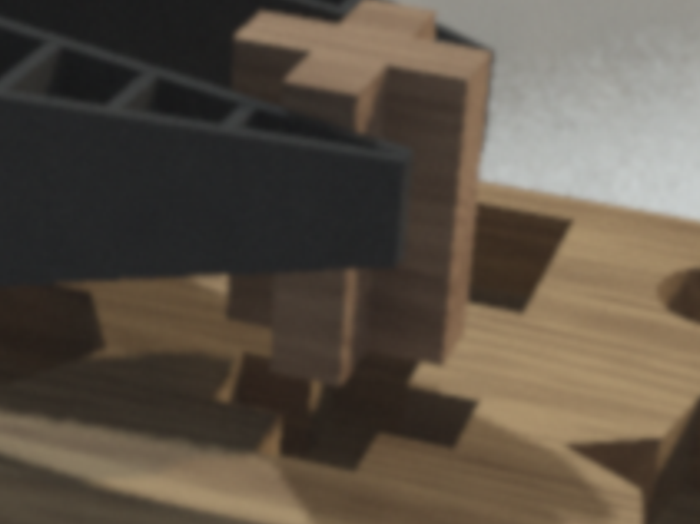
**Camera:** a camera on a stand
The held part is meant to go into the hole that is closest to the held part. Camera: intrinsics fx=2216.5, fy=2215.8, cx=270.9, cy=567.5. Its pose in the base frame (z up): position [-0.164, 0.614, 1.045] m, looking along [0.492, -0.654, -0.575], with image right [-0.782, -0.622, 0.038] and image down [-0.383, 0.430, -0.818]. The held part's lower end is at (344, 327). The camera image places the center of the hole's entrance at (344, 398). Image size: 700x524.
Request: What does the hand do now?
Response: It's lined up and straight, so push it straight in.

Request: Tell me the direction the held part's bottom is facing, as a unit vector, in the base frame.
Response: [-0.01, 0.00, -1.00]

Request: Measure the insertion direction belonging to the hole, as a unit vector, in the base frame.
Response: [0.00, 0.00, -1.00]

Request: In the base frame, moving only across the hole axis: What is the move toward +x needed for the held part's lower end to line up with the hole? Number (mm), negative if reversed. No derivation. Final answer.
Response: -1

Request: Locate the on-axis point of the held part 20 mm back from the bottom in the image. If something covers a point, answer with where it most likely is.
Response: (352, 198)

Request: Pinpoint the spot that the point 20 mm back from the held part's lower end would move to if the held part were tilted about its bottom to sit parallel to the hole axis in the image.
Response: (353, 199)

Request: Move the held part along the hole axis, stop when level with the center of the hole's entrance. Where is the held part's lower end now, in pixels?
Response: (340, 397)

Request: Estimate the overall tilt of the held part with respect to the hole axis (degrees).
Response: 0
